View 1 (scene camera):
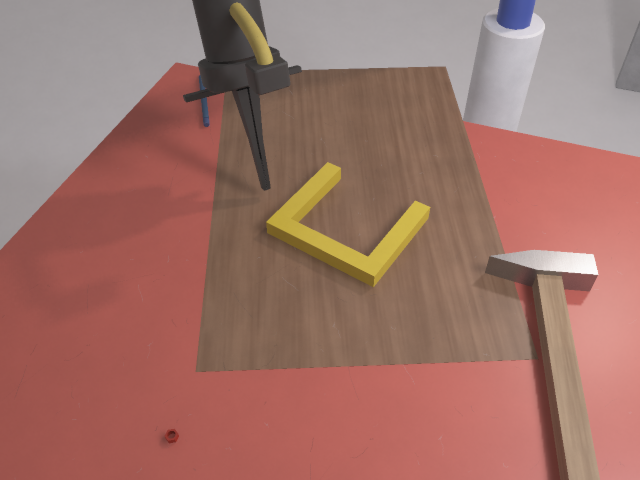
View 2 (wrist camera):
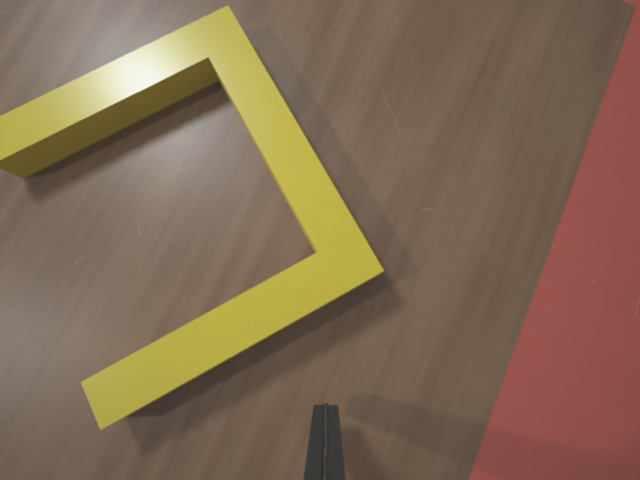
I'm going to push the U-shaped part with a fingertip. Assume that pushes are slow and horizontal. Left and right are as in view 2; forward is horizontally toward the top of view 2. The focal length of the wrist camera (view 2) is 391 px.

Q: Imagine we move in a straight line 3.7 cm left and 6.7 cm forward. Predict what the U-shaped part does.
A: It slides along with almost no turn.

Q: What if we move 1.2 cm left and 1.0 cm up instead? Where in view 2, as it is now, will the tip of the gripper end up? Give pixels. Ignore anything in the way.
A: (291, 420)

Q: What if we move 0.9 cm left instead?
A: (300, 413)

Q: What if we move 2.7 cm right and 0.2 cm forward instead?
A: (400, 408)

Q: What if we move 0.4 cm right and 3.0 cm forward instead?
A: (336, 326)
